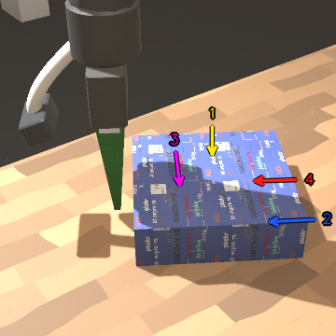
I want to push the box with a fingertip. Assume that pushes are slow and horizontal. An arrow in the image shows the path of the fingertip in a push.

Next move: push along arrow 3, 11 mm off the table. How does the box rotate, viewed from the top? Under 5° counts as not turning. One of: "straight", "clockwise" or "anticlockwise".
anticlockwise
